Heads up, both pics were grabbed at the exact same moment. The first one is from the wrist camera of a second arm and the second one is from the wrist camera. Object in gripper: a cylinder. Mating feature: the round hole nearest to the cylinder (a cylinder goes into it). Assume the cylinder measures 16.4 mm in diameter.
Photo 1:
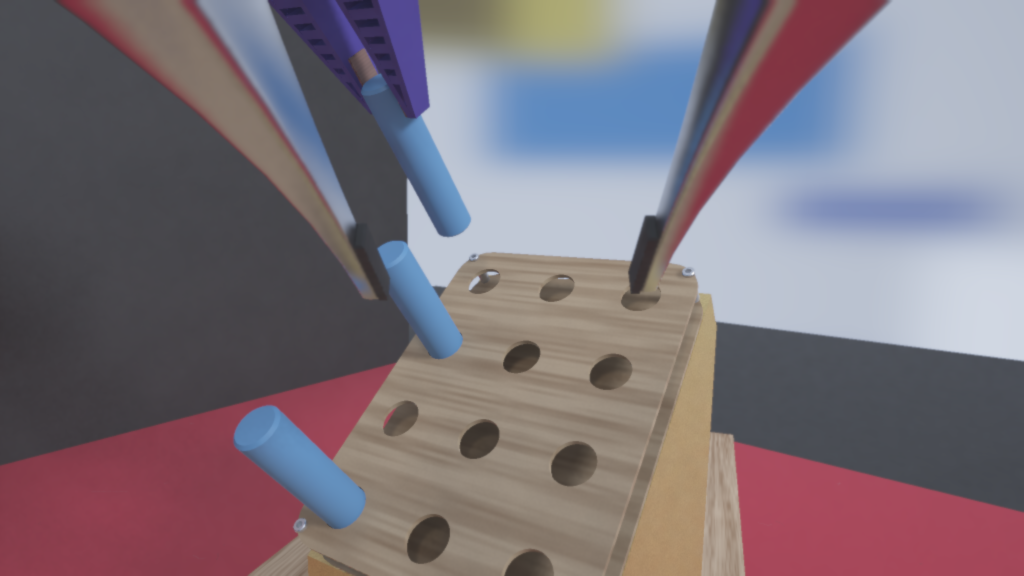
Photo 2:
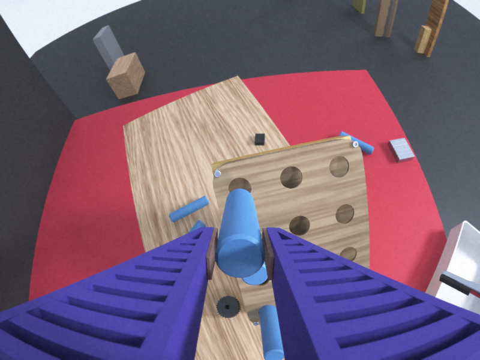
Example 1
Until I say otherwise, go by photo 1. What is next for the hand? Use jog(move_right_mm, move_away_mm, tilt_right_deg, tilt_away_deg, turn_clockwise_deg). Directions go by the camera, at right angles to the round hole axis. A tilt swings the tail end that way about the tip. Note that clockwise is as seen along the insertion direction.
jog(0.3, 0.2, 0, 0, 0)
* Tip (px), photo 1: [455, 226]
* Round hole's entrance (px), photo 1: [483, 281]
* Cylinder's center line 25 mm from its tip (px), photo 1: [431, 181]
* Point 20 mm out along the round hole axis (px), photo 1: [468, 251]
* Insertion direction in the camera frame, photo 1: [0.33, 0.69, 0.65]
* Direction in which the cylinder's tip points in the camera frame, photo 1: [0.33, 0.69, 0.65]
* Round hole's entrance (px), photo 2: [239, 189]
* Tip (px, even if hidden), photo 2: [239, 201]
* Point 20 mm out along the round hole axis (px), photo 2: [239, 195]
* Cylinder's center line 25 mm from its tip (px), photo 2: [239, 214]
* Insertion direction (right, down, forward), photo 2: [0.00, -0.17, 0.99]
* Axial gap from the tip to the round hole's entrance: 35 mm
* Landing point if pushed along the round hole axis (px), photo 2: [239, 189]
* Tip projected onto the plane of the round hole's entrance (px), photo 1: [483, 281]
